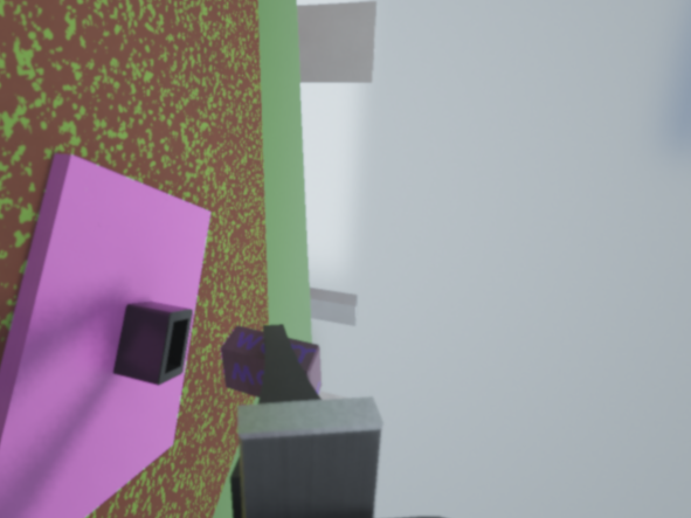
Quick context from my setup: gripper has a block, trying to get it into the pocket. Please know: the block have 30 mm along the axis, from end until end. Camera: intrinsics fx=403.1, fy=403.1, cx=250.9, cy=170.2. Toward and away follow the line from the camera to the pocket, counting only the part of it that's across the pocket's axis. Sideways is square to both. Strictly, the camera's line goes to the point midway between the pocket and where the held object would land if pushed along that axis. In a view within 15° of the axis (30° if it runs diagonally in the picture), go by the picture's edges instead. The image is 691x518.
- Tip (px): (230, 355)
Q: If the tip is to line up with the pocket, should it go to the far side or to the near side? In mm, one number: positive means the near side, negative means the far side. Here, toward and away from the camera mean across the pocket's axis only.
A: +1
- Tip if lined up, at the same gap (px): (229, 356)
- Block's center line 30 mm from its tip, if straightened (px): (317, 374)
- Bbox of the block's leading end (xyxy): [220, 327, 239, 384]
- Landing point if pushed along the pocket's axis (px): (178, 343)
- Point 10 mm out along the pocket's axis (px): (203, 350)
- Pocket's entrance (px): (177, 344)
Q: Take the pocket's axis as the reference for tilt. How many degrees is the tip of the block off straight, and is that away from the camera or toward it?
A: 7.5°, away from the camera
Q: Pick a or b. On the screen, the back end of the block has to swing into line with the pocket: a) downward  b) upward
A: b
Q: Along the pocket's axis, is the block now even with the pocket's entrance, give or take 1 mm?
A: No
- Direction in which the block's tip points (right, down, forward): [-0.90, -0.04, 0.43]
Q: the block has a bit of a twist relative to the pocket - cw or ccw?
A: ccw
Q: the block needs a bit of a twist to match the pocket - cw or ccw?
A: cw
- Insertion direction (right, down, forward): [-0.95, -0.07, 0.30]
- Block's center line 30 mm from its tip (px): (315, 378)
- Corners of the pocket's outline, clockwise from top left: (173, 321), (189, 318), (181, 366), (164, 374)
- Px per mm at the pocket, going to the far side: 1.1
